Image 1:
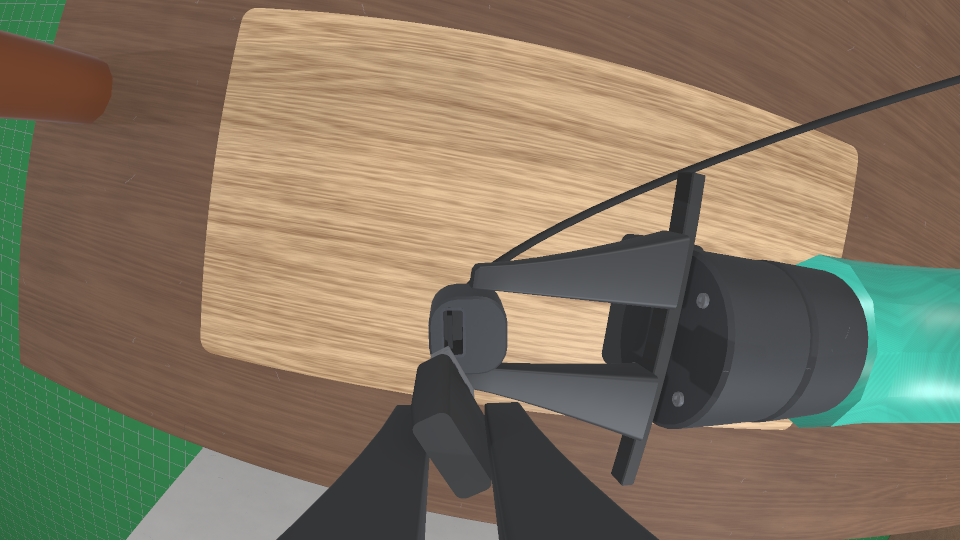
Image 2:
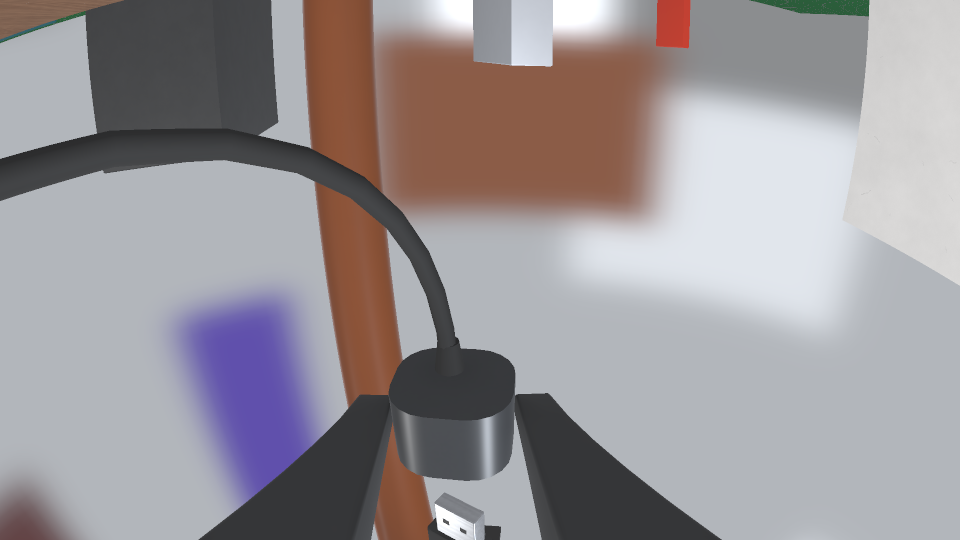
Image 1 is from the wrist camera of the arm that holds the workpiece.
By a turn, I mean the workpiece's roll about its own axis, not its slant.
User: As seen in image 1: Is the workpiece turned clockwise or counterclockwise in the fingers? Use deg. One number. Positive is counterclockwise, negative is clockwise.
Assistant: 27
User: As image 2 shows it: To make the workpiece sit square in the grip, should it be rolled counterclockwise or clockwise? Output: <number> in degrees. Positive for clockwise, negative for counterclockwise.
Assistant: -27
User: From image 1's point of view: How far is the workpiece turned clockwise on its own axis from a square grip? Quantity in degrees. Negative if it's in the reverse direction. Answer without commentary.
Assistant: -27
